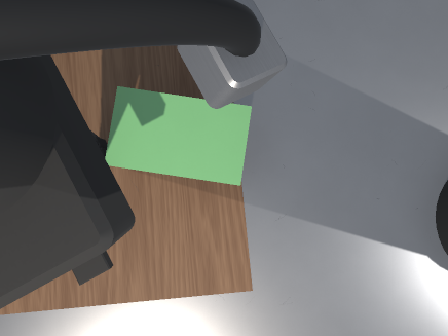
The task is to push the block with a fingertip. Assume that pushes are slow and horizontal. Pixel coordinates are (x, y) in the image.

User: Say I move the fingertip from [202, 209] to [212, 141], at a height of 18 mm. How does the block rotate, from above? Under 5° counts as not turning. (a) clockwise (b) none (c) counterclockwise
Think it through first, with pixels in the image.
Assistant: In the image, it goes mostly up.
The center of mass is at [181, 139].
The push's line passes right of the center of mass.
Pushing up, right of the center of mass, turns it counterclockwise.
Answer: c
